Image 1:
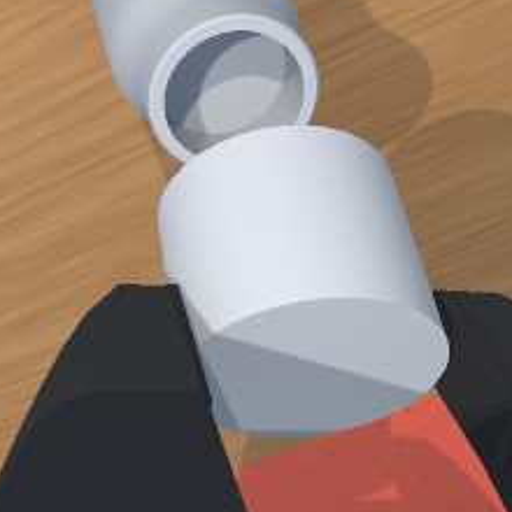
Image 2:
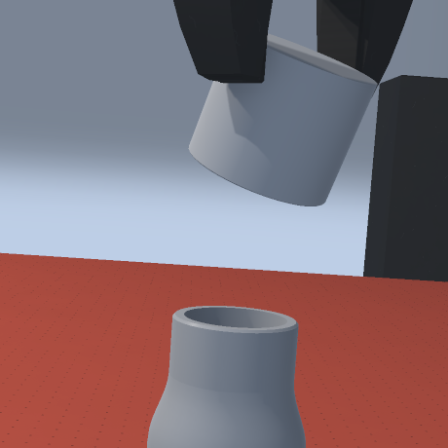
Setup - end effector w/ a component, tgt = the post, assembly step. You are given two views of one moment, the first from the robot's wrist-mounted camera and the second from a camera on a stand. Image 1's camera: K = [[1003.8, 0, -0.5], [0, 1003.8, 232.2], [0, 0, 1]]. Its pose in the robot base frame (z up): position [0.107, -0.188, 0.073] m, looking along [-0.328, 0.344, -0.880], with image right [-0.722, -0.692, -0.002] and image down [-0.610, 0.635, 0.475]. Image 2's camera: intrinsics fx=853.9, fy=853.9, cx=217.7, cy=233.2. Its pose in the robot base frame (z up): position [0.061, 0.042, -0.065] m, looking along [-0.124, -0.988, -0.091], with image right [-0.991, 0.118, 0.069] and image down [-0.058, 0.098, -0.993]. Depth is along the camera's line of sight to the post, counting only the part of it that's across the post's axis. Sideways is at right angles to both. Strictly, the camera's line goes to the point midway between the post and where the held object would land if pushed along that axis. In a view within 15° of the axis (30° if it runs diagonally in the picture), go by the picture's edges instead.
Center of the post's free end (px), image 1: (233, 98)
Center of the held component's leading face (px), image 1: (272, 206)
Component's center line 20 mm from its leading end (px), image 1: (296, 309)
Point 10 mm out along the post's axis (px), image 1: (245, 118)
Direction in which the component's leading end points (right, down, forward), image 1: [0.00, -0.77, 0.64]
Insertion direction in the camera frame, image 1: [0.00, -0.47, 0.88]
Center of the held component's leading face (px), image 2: (257, 173)
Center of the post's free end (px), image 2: (235, 317)
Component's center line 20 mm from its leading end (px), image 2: (288, 98)
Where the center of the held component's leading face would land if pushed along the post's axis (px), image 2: (246, 320)
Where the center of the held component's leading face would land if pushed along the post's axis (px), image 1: (226, 119)
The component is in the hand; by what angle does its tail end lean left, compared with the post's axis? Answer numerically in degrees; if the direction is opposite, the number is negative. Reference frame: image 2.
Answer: -17.4
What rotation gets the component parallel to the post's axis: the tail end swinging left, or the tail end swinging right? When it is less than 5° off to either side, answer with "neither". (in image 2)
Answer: Left
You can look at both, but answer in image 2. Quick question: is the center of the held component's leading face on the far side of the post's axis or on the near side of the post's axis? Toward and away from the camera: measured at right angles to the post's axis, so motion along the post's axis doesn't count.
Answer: Near side
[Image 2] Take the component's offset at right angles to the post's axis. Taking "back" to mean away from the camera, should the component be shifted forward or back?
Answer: back
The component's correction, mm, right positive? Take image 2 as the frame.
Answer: -3 mm
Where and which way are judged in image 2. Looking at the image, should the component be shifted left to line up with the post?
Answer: Yes
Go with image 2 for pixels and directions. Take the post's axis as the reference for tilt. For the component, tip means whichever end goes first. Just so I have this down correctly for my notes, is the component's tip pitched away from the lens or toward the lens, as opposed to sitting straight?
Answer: Away
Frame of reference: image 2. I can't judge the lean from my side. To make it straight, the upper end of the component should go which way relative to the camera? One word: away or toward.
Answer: away
